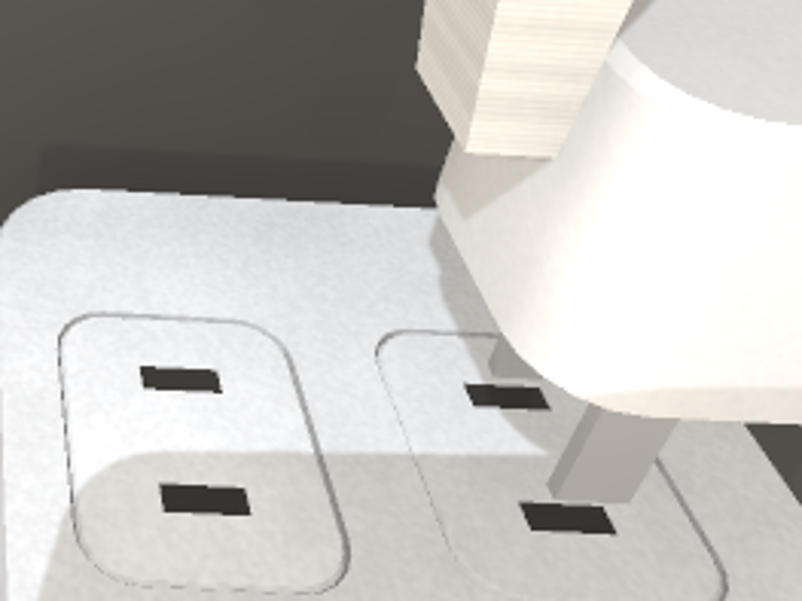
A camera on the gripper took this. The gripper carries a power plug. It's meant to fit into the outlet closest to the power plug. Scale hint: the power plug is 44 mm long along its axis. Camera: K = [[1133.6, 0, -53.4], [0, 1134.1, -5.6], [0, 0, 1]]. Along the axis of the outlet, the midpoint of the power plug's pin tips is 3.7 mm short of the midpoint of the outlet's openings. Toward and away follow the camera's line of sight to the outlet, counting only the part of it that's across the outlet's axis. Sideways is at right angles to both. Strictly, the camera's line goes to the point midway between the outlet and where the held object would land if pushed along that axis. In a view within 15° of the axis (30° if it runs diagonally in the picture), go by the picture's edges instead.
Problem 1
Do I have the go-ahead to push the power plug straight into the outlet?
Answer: Yes. It's lined up and straight, so push it straight in.
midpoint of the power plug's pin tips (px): (552, 432)
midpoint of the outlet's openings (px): (535, 454)
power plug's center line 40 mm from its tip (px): (743, 61)
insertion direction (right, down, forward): [-0.06, 0.85, 0.52]
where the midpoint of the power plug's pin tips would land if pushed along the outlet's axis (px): (538, 459)
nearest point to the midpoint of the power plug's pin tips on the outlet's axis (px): (549, 427)
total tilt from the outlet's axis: 0.2°
